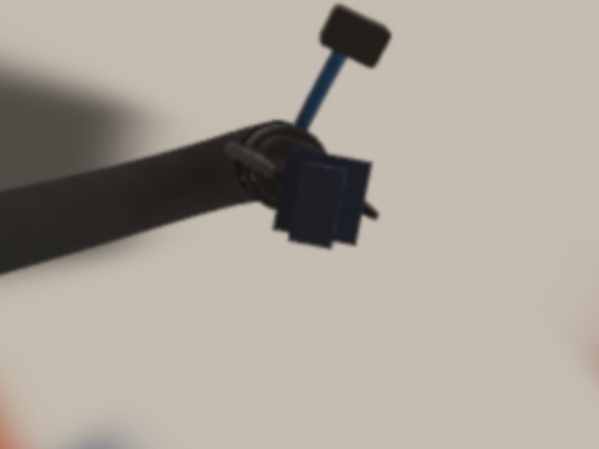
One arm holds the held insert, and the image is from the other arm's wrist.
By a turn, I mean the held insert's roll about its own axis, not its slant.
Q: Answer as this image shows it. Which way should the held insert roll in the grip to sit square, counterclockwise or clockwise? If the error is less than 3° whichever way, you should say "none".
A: clockwise
